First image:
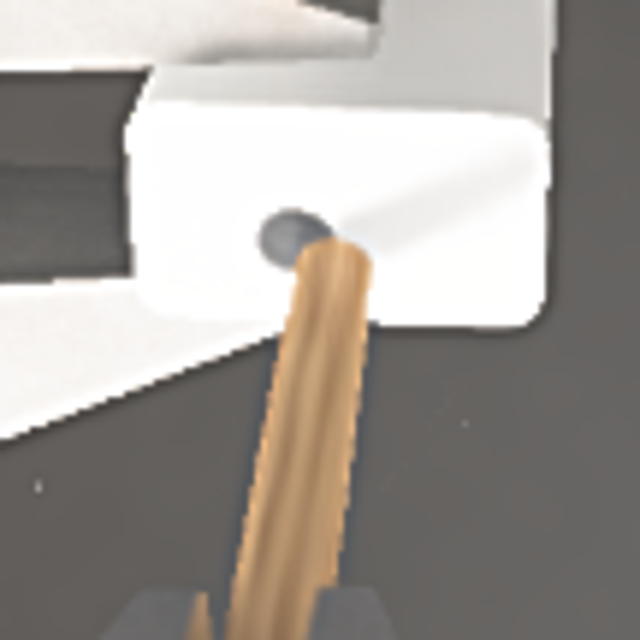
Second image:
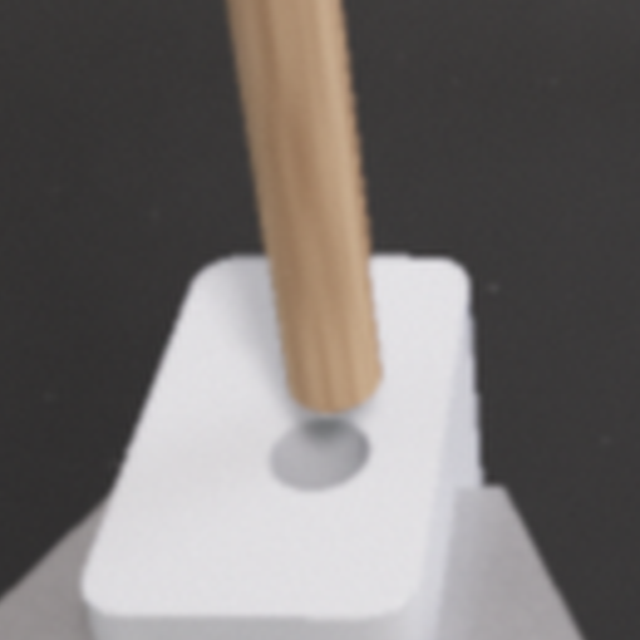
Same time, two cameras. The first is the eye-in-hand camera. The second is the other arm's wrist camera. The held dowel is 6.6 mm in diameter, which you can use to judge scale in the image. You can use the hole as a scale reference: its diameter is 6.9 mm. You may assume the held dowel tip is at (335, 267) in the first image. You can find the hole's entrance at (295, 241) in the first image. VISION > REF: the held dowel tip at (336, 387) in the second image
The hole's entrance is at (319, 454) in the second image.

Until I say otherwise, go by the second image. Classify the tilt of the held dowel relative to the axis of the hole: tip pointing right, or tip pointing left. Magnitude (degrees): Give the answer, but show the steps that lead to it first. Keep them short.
Tip at (336, 387)
20 mm back along its center line: (302, 140)
If it were straight, that would be at (308, 145)
The difference has a component of 4.7 px left
At about 16.22 px/mm, that's 4.7 / 16.22 = 0.3 mm
Its back end leans asin(0.3 / 20) = 1° that way, so its tip points right
Final answer: 1 deg right

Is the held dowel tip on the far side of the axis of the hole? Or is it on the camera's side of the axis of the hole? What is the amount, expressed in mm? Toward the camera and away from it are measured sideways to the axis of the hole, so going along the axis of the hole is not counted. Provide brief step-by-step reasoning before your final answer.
The second image: tip at (336, 387), hole at (319, 454)
The first image: tip at (335, 267), hole at (295, 241)
Let g be the gap along the axis, d the offset away from the second image's camera, and s the offset to the right in the second image
s ≈ 1.7 mm
In the second image it looks 4.2 mm out along the axis: 0.72 g + 0.69 d - 0.01 s = 4.2
In the first image it looks 1.4 mm out along the axis: 0.56 g - 0.37 d + 0.74 s = 1.4
Solving: g = 2.5 mm, d = 3.5 mm
Final answer: 3.5 mm to the far side
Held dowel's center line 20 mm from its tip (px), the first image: (312, 411)
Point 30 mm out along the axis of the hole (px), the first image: (239, 470)
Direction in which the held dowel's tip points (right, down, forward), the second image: [0.02, 0.88, 0.47]
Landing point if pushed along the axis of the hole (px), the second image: (340, 415)
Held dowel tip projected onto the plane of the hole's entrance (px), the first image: (338, 250)
